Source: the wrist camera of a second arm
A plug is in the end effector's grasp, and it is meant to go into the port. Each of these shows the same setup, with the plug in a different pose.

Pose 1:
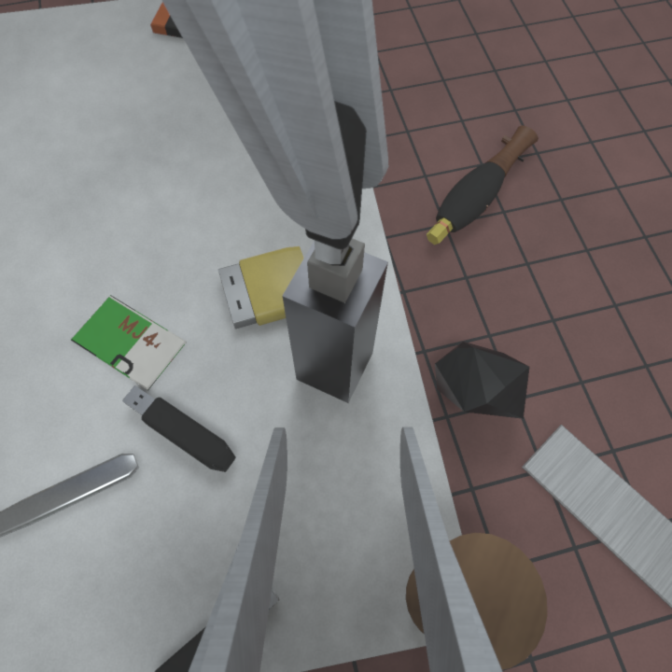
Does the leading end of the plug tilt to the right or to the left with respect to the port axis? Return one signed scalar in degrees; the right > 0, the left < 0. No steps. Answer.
0
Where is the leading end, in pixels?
(332, 252)
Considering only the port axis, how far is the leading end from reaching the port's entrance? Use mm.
2.8 mm

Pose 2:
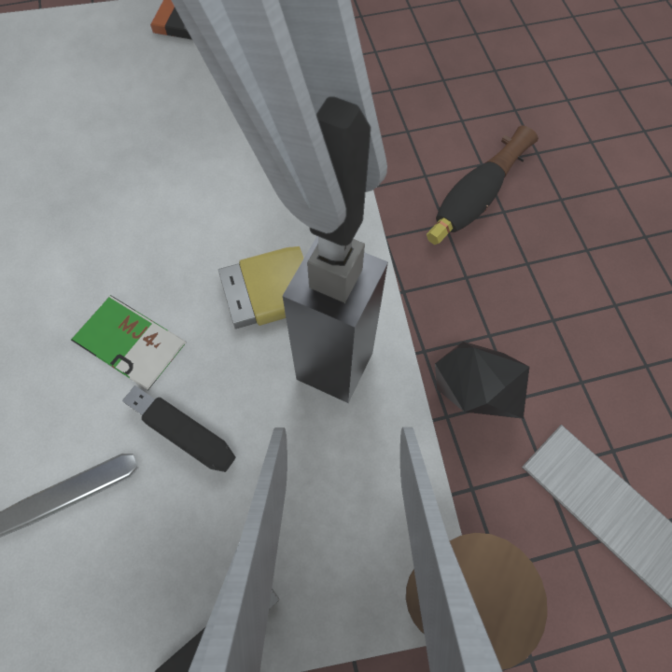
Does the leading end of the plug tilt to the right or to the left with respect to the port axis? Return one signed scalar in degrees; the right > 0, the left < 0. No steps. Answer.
0
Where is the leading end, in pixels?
(336, 249)
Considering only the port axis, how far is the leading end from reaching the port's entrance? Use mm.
1.7 mm

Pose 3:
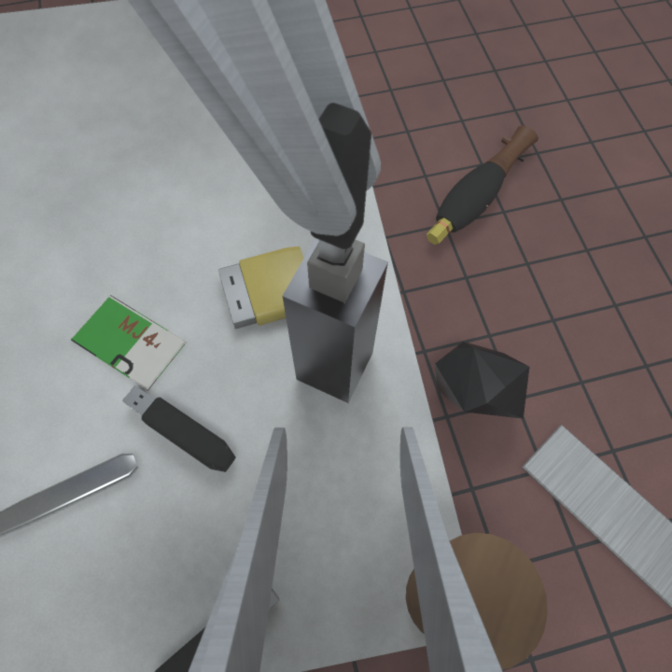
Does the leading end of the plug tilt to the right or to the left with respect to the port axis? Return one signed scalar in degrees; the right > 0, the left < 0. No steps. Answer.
0
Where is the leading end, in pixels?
(336, 251)
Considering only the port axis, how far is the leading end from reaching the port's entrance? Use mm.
0.2 mm

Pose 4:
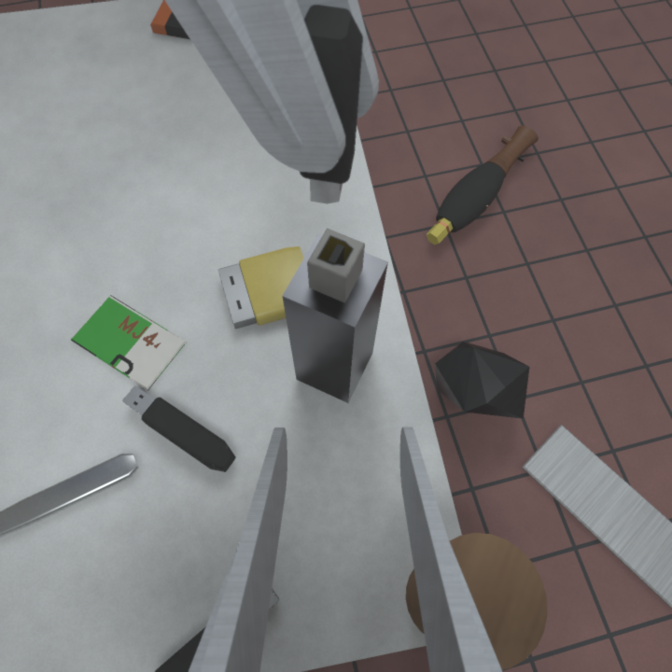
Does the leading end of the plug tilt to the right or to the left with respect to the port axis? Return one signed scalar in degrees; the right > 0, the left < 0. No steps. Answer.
-1
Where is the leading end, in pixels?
(327, 190)
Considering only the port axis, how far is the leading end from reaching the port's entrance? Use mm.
21.8 mm

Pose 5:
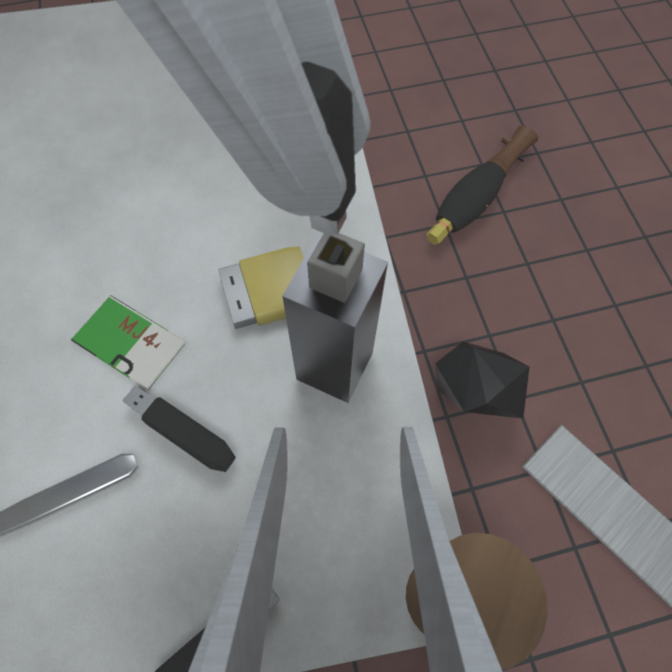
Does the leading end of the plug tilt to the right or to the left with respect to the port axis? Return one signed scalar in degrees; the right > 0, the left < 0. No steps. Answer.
3
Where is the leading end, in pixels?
(330, 221)
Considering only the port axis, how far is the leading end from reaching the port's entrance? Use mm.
13.9 mm
